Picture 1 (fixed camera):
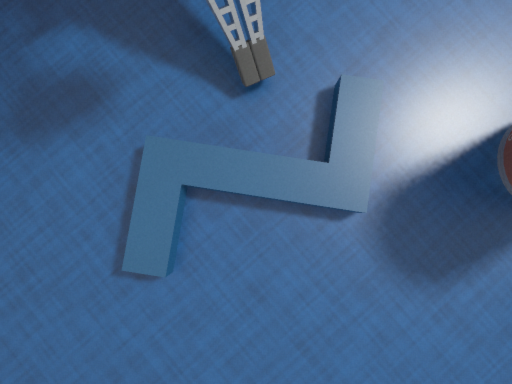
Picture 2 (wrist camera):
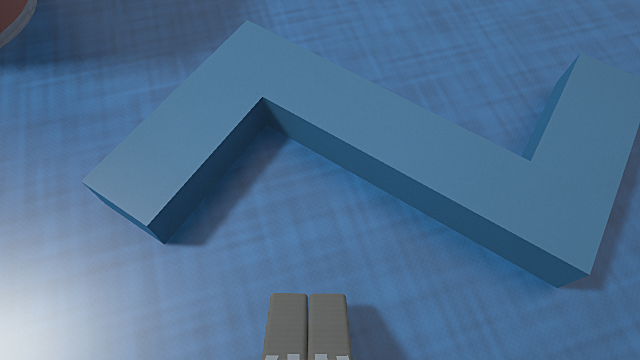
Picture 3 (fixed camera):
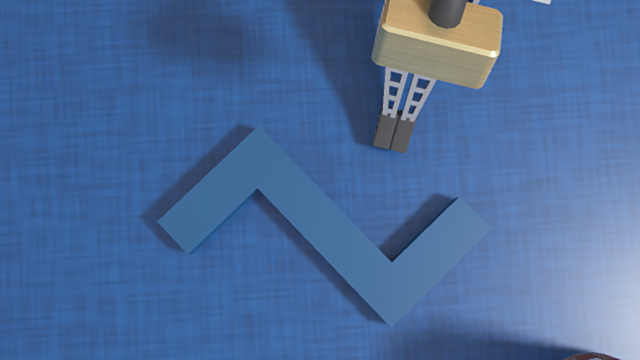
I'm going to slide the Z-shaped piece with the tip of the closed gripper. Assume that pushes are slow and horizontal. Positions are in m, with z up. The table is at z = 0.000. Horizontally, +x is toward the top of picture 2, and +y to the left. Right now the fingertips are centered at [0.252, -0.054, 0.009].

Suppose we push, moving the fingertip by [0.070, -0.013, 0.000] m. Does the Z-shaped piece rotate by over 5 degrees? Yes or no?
Yes

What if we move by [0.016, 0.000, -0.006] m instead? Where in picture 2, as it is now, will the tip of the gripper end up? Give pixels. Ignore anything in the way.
[308, 256]
